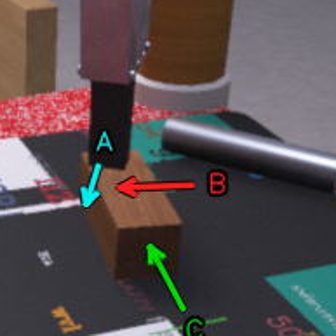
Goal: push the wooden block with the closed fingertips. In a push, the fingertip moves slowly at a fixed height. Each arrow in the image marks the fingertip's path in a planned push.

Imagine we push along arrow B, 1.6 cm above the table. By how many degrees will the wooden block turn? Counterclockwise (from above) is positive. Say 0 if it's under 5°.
23
